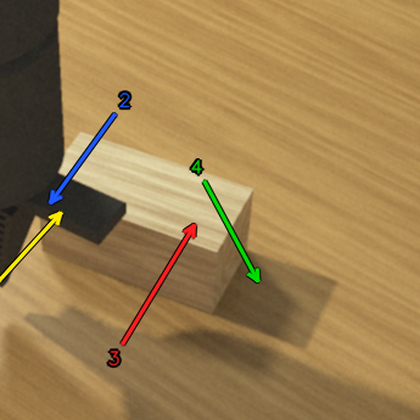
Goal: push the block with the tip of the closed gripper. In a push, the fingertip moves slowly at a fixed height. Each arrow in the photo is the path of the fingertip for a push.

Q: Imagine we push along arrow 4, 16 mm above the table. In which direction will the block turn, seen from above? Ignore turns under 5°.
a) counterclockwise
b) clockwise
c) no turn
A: b
